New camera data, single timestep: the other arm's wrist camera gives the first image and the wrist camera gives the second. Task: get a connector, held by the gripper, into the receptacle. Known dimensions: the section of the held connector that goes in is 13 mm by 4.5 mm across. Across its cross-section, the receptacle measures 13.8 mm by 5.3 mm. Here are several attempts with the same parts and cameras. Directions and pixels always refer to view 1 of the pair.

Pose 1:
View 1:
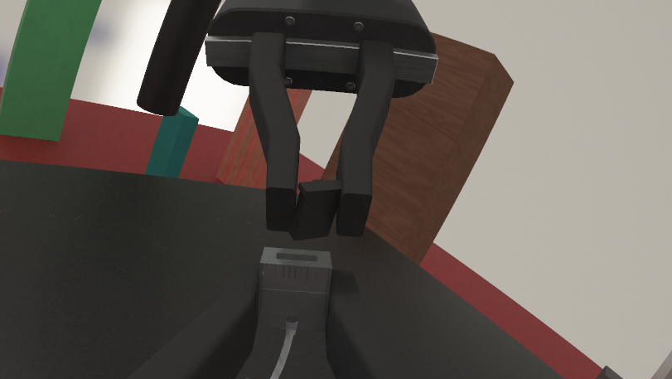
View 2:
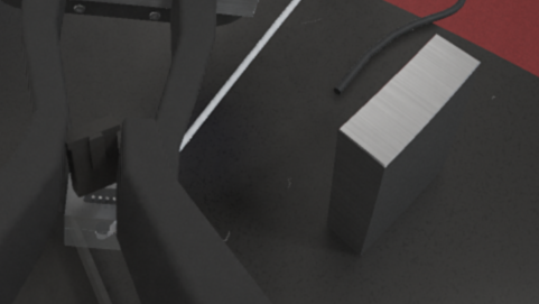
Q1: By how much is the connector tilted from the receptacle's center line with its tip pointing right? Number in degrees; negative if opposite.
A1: -10
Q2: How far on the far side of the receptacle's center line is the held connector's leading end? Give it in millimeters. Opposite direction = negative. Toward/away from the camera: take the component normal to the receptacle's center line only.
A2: 0.9
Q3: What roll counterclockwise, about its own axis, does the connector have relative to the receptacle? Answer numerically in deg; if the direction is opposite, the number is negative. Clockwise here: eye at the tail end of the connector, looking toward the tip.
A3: 30

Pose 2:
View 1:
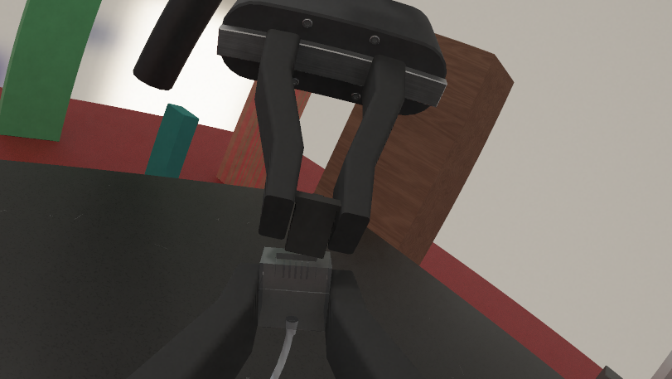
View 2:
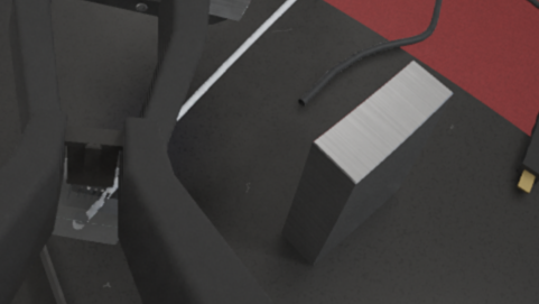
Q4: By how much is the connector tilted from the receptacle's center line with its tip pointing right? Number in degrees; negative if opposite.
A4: -9
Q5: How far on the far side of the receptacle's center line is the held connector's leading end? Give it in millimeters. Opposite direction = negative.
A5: -0.7
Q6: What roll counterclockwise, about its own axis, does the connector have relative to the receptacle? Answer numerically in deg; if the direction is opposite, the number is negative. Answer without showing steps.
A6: 1

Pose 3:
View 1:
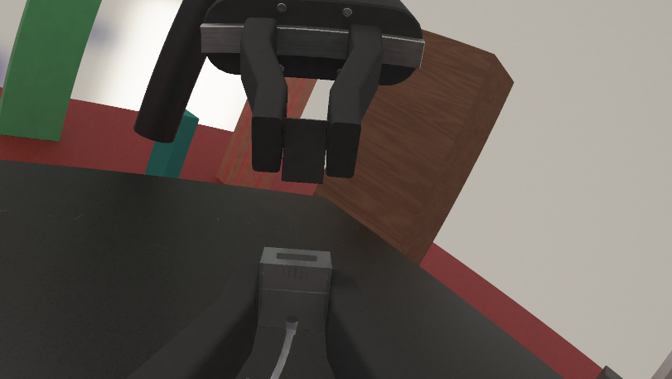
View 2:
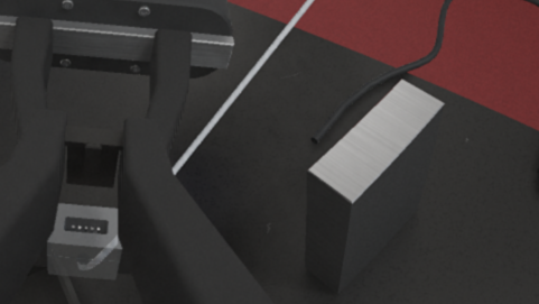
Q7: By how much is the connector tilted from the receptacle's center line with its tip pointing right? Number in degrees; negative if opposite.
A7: 0
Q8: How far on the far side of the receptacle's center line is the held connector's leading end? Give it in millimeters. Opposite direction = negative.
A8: 0.0
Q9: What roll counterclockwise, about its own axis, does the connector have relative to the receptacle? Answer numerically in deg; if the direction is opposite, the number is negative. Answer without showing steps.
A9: 0
